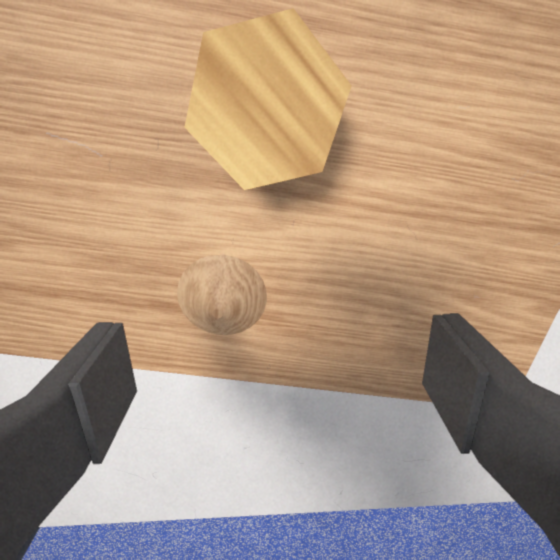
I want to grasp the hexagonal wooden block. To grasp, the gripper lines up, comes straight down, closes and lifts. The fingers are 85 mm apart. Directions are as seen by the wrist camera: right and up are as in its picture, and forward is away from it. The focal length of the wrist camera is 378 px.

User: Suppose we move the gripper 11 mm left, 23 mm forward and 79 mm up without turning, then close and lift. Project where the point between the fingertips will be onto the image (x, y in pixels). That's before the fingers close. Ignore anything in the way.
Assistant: (247, 115)

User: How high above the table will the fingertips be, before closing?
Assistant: 19 mm

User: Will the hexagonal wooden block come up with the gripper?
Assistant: Yes.

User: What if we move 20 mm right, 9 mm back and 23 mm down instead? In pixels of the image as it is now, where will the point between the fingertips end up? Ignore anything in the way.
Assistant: (354, 449)

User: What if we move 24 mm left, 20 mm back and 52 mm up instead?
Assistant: (179, 148)

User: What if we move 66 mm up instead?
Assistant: (279, 124)

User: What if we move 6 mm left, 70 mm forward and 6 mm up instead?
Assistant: (266, 312)

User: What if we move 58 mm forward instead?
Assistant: (279, 328)

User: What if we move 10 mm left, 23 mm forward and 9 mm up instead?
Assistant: (251, 314)

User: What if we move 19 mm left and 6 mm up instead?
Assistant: (213, 332)

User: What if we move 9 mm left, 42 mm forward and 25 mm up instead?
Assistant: (255, 270)
